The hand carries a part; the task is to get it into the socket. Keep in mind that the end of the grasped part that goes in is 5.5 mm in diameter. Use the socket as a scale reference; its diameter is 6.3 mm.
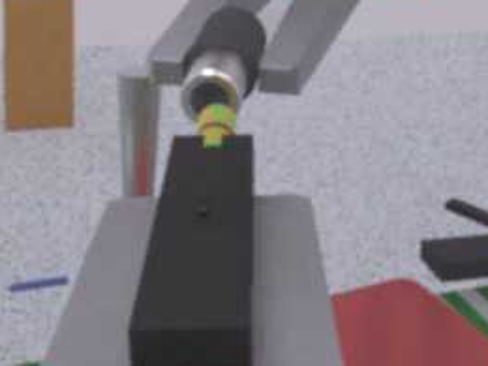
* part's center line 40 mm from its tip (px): (194, 321)

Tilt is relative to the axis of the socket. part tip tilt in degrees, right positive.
-6
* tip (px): (217, 120)
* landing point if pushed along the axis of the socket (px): (223, 103)
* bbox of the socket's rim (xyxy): [189, 81, 230, 118]
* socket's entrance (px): (209, 100)

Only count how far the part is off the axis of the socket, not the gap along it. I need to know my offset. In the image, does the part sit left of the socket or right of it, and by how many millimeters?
Right of it, 2 mm

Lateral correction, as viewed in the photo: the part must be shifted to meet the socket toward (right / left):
Left
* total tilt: 6°
